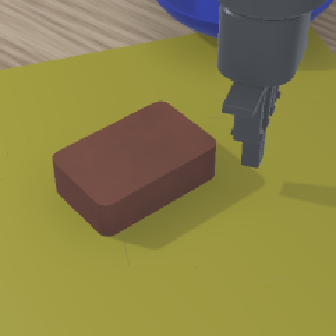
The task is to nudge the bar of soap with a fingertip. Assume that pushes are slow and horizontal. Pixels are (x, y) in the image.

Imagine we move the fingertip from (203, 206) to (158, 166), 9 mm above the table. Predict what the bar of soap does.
It slides, and turns counterclockwise by about 25° (seen from above).
